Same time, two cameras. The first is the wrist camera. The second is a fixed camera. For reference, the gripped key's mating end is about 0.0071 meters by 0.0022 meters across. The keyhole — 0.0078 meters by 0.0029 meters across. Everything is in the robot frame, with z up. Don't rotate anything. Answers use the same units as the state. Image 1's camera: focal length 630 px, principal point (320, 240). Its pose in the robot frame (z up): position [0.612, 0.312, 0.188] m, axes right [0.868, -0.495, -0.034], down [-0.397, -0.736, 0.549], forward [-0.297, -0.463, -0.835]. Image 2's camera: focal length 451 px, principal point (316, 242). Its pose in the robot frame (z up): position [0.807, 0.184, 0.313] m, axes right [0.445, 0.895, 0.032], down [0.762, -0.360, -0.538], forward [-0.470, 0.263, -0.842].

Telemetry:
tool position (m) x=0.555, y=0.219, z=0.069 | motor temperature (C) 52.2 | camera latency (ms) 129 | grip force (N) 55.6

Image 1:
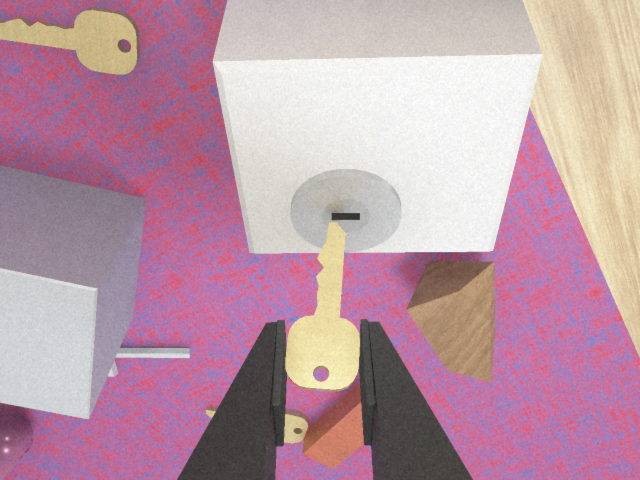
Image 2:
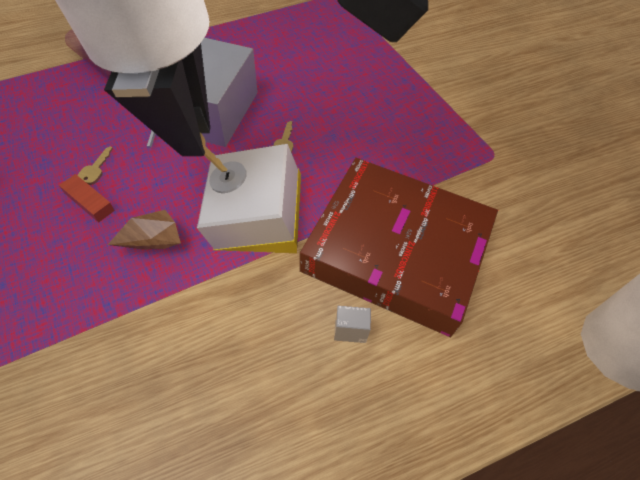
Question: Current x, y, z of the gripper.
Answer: x=0.555, y=0.219, z=0.069
